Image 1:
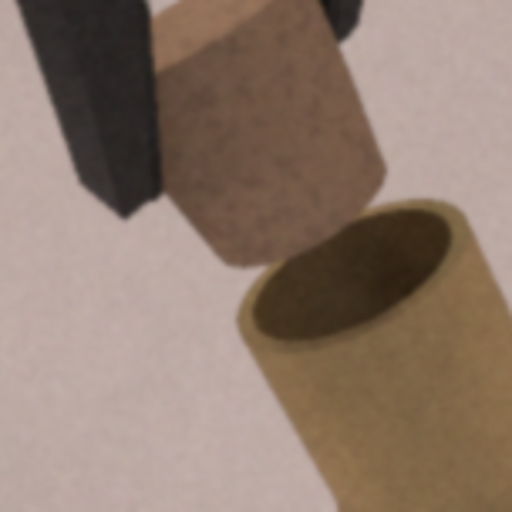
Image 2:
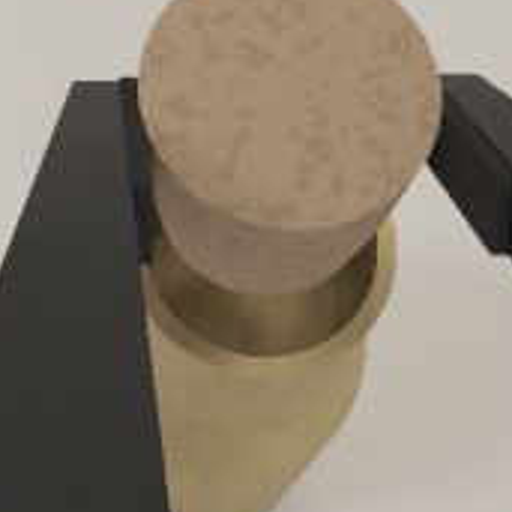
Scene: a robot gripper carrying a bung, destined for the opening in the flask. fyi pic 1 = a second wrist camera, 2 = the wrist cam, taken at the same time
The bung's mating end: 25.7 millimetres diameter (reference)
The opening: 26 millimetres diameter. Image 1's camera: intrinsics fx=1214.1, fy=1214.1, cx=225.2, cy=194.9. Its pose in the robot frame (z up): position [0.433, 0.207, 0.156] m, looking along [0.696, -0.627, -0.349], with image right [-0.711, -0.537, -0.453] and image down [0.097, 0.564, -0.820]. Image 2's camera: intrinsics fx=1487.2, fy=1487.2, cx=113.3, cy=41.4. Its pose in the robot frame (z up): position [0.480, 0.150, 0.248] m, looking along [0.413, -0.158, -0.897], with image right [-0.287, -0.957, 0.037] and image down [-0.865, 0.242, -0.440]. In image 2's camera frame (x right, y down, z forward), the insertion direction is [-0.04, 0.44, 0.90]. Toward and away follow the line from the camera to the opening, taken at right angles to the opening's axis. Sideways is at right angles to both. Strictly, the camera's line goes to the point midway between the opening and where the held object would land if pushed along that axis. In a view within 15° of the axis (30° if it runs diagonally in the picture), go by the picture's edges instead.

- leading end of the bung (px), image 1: (300, 208)
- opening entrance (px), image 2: (260, 240)
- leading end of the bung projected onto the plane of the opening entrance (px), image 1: (334, 273)
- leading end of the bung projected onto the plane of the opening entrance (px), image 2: (251, 223)

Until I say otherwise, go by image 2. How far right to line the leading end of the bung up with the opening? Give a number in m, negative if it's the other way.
0.0015

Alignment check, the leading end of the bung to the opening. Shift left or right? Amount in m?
right, 0.0015 m
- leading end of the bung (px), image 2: (262, 192)
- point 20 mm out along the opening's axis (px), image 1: (276, 130)
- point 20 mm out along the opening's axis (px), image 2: (285, 174)
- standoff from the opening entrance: 0.0096 m
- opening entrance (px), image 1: (349, 271)
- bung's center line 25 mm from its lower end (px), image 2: (288, 90)
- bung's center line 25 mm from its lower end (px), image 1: (194, 27)

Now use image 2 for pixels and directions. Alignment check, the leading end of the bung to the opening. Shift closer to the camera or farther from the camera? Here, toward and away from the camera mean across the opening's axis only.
closer

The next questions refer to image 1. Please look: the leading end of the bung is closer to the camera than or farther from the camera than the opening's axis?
farther
